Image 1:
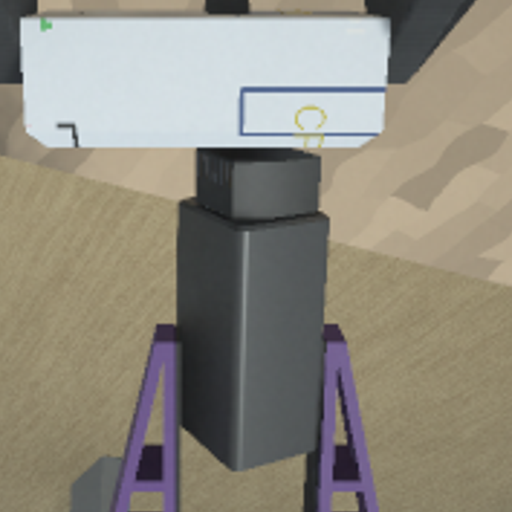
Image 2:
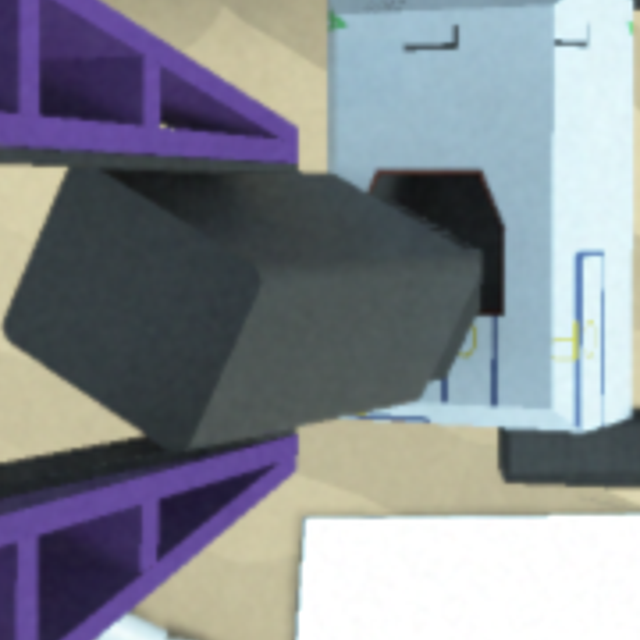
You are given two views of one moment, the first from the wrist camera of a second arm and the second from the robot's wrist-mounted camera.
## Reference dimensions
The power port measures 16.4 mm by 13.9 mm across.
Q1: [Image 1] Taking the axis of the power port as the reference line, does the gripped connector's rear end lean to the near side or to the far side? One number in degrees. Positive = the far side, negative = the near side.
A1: 0
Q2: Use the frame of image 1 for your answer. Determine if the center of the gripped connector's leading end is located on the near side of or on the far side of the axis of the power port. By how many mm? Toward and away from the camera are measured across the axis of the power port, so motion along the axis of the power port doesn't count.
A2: far side, 0.4 mm
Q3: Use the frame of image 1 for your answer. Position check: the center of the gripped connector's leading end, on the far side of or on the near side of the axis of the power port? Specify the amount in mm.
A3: far side, 0.4 mm
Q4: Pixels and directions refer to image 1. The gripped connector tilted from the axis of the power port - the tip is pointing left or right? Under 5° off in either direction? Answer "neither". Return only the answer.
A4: neither
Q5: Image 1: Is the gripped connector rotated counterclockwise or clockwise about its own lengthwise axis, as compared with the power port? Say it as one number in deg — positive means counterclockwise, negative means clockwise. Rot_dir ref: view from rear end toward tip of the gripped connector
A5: -27
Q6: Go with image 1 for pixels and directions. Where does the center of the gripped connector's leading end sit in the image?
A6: (252, 150)
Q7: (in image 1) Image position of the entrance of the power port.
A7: (224, 129)
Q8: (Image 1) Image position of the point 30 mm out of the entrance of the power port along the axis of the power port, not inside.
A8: (220, 322)
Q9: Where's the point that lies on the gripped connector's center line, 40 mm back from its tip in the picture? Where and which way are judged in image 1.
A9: (245, 398)
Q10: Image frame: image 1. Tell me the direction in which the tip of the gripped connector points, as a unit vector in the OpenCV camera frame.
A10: [0.00, -0.94, -0.33]
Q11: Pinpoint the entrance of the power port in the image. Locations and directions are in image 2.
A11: (428, 241)
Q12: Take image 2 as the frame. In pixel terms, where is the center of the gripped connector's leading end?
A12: (412, 283)
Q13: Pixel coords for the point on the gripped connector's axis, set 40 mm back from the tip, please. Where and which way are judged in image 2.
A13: (176, 301)
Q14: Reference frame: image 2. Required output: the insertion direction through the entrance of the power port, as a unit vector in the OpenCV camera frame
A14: [0.37, 0.00, 0.93]
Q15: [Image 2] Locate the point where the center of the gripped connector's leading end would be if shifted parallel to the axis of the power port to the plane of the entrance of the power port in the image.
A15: (427, 282)
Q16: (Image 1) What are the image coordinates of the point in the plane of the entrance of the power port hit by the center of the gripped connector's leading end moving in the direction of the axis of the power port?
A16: (253, 129)
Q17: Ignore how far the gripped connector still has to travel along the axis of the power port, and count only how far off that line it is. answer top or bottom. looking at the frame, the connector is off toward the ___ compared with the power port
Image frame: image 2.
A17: bottom
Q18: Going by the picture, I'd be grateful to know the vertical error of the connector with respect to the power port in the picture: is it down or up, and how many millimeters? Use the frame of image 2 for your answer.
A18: Down, 4.2 mm
